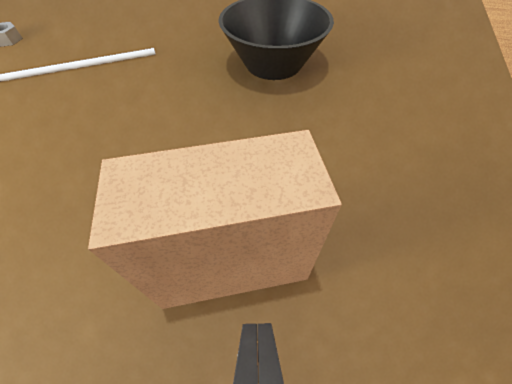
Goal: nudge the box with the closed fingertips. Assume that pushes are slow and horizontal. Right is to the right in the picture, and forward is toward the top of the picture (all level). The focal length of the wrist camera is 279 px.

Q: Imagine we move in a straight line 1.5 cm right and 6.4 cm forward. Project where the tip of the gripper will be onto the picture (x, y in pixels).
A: (287, 193)

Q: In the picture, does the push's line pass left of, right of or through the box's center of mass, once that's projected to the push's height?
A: Right of it

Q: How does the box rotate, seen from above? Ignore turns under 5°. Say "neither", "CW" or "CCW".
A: CCW
